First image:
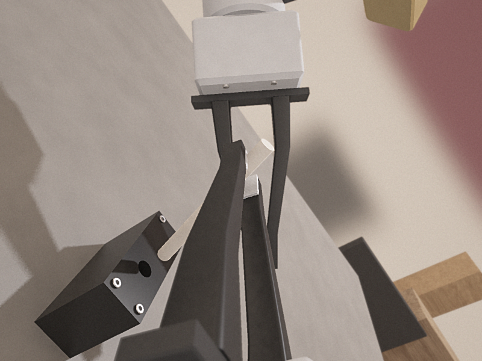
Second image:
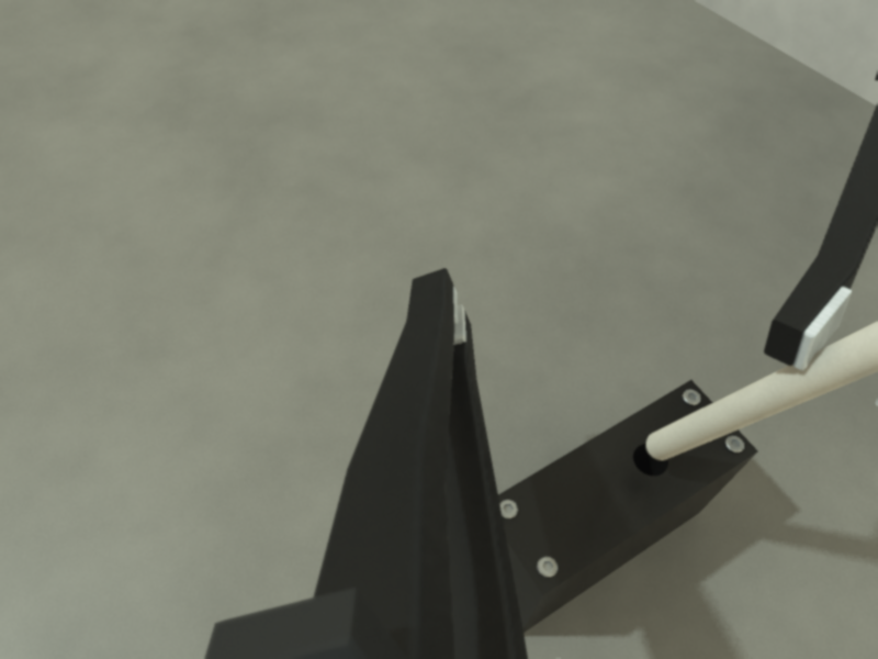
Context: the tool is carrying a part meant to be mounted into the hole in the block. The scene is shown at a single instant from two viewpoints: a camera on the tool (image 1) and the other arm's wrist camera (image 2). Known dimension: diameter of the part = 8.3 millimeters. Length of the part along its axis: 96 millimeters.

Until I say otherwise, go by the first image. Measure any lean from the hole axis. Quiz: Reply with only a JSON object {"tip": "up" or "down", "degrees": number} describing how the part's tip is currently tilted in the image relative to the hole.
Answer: {"tip": "down", "degrees": 13}

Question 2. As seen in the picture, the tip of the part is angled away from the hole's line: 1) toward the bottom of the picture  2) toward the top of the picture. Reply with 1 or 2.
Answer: 1

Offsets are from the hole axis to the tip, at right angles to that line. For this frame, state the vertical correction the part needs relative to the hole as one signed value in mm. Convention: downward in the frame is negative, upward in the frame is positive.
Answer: -1.6 mm

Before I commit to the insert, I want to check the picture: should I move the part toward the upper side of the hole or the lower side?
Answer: Move it toward the lower side in the picture.

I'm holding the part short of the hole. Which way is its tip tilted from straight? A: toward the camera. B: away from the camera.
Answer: B

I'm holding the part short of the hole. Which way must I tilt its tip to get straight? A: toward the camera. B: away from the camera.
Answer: A

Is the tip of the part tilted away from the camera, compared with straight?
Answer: Yes

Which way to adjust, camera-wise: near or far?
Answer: Near.

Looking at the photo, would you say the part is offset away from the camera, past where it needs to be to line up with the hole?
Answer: Yes

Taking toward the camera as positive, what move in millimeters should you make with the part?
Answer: 2.4 mm
